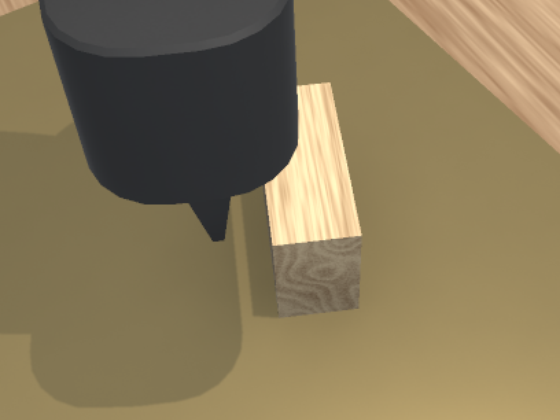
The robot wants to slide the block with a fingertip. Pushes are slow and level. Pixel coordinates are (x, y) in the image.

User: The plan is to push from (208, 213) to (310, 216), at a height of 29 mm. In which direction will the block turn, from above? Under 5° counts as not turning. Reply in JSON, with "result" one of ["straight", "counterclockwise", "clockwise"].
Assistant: {"result": "counterclockwise"}
